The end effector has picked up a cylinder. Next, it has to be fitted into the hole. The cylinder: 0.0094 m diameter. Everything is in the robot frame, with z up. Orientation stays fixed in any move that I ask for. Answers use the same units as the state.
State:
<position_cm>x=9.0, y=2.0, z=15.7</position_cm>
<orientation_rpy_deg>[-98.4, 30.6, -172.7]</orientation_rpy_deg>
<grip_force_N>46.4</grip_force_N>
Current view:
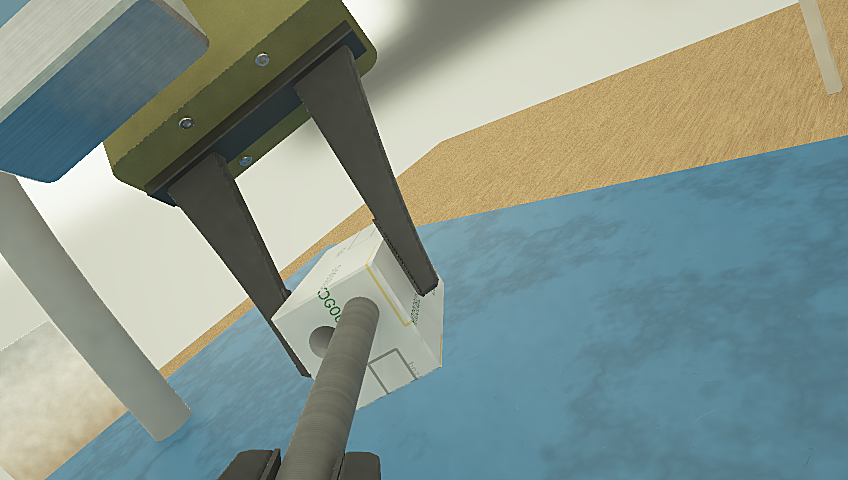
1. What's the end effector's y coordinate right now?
2.0
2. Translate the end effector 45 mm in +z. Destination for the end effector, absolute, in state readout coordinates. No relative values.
x=9.0, y=2.0, z=20.2
